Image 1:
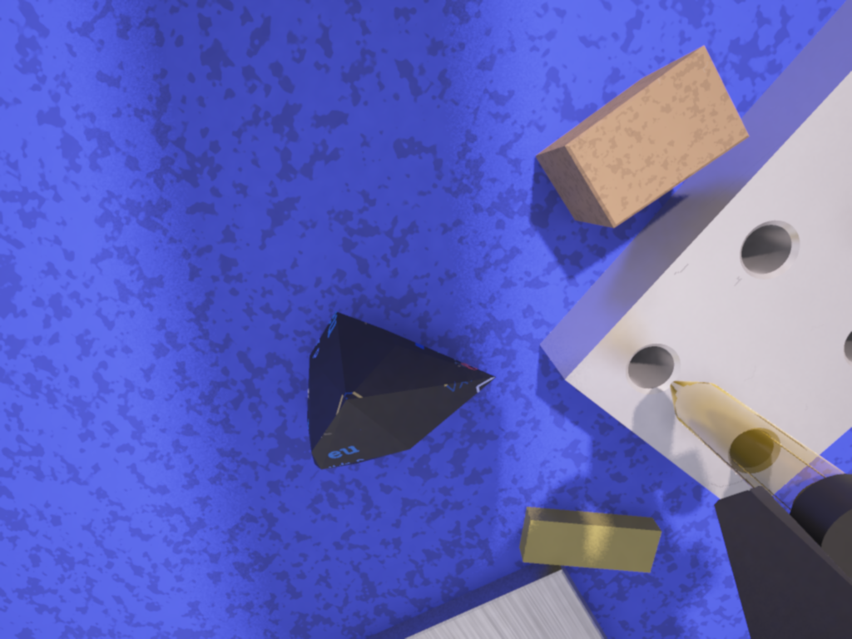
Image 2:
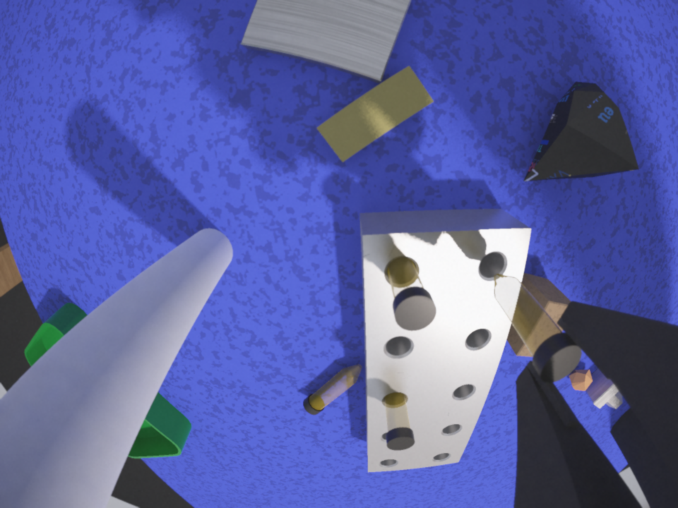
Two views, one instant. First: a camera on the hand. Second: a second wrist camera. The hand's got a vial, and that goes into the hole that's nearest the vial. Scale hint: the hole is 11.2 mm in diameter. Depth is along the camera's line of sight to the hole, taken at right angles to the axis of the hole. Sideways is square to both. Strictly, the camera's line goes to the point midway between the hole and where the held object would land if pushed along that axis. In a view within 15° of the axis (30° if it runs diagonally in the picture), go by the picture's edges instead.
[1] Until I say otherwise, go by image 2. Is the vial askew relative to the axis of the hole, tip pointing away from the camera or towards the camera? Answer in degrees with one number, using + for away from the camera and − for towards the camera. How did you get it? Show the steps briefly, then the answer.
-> Tip at [497, 276]
30 mm back along its center line: [534, 325]
If it were straight, that would be at [536, 325]
The difference has a component of 1.2 px towards the camera
At about 2.08 px/mm, that's 1.2 / 2.08 = 0.6 mm
Its tail end leans asin(0.6 / 30) = 1° that way, so its tip points away from the camera
So: +1
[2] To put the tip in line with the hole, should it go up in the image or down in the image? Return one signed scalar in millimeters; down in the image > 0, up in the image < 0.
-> -1.5
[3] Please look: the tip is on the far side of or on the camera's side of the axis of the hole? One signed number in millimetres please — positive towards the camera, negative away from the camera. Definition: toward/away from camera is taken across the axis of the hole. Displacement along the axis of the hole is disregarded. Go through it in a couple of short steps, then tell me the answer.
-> Image 2: tip at [497, 276], hole at [493, 266]
Image 1: tip at [675, 385], hole at [653, 369]
Let g be the gap along the axis, d the offset away from image 2's camera, and s the offset downward in image 2
s ≈ 1.5 mm
In image 2 it looks 3.8 mm out along the axis: 0.61 g + 0.79 d - 0.01 s = 3.8
In image 1 it looks 5.8 mm out along the axis: 0.55 g - 0.59 d + 0.59 s = 5.8
Solving: g = 7.7 mm, d = -1.1 mm
So: +1.1
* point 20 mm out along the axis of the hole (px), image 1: [700, 406]
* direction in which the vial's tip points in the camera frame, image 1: [-0.01, -0.29, 0.96]
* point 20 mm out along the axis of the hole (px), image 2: [516, 293]
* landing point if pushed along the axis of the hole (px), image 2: [488, 267]
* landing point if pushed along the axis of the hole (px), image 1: [659, 372]
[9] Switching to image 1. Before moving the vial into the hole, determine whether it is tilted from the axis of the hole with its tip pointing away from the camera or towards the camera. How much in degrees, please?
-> towards, 1°
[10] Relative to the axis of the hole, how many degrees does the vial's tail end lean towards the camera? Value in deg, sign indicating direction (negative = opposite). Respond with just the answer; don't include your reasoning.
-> -1
